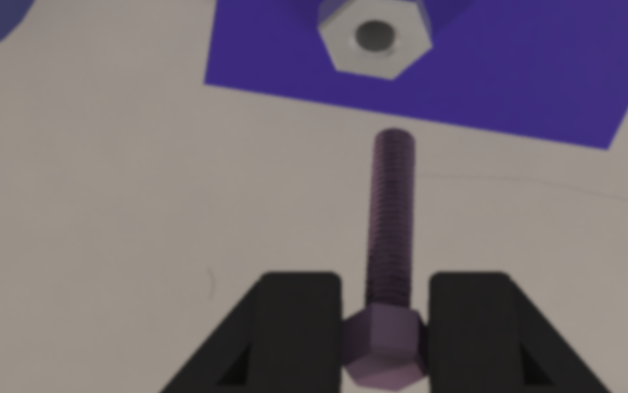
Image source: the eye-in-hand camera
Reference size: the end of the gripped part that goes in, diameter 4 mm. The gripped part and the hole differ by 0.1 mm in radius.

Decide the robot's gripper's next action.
Tilt the gripped part's back end 2° right and 5° to the near side, pivoting on its tip. Move the gripped part 2 mm left and 1 mm to the near side. Then slide it straight in.
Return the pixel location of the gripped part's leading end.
[394, 140]
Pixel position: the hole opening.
[375, 39]
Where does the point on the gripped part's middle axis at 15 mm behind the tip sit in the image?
[388, 280]
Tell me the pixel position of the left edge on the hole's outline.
[354, 39]
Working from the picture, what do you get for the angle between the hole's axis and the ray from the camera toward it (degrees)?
39
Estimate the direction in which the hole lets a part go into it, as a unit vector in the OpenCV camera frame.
[0.00, -0.60, 0.80]
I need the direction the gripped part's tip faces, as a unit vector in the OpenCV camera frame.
[0.04, -0.67, 0.74]
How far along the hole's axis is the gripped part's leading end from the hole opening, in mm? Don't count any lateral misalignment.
13 mm
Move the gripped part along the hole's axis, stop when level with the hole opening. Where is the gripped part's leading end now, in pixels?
[393, 48]
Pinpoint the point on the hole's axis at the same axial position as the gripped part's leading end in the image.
[374, 131]
